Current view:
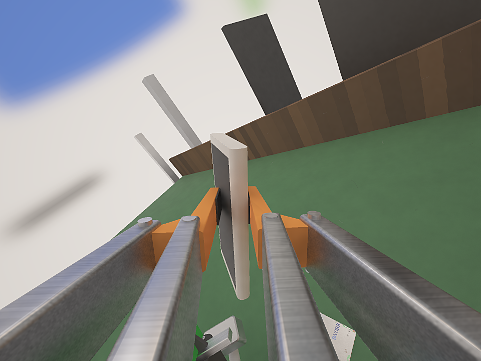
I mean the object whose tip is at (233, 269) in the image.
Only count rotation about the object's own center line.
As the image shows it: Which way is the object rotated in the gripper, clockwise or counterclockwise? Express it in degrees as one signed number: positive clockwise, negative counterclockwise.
-18

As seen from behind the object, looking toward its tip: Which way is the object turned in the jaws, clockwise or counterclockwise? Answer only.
counterclockwise

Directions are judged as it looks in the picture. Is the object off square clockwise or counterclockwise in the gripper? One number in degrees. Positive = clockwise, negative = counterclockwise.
-18

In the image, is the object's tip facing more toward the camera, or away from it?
away

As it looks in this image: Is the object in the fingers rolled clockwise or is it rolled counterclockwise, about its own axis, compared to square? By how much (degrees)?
18° counterclockwise
